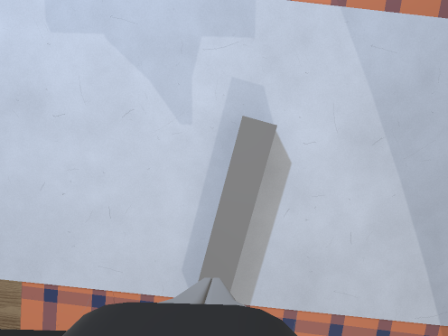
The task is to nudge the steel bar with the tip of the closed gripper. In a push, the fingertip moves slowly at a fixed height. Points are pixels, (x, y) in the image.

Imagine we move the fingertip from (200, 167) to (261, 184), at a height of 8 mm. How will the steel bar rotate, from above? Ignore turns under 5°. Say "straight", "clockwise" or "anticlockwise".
clockwise
